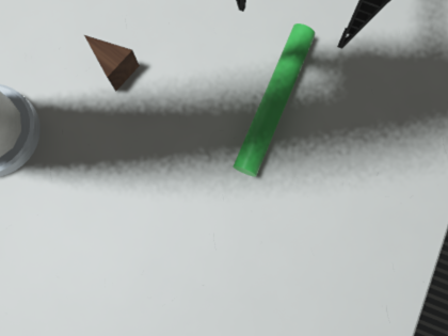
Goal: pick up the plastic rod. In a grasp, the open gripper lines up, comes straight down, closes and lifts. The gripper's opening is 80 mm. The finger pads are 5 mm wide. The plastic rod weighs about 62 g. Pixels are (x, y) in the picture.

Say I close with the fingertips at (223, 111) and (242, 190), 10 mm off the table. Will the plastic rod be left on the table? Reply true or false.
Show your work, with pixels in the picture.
Way in: clear.
The fingers overlap it by 13 mm from their tips.
They meet a corner or a slope.
That's too steep for friction to hold.
Answer: true
